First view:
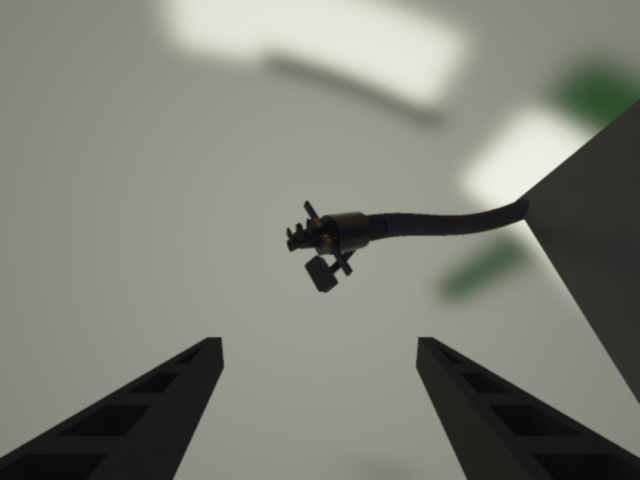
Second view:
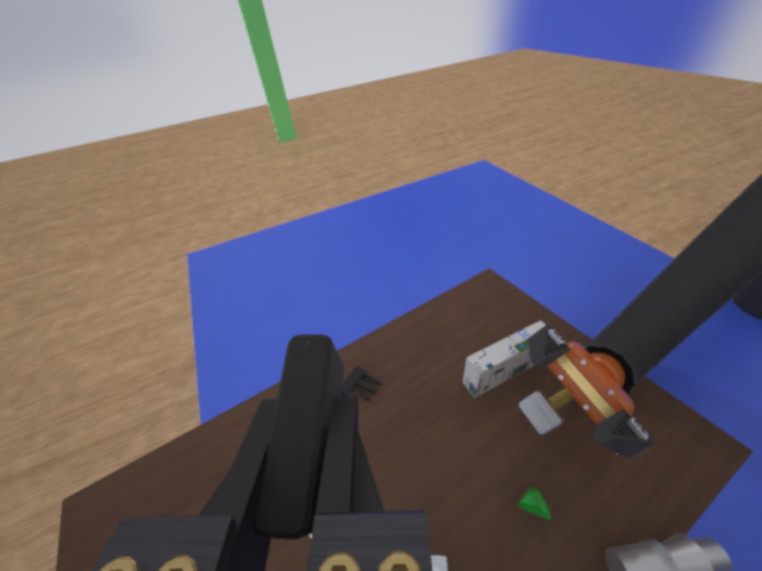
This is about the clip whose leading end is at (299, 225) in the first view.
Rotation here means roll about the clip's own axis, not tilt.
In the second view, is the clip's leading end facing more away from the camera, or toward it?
away

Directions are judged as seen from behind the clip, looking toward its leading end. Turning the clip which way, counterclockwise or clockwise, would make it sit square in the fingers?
counterclockwise
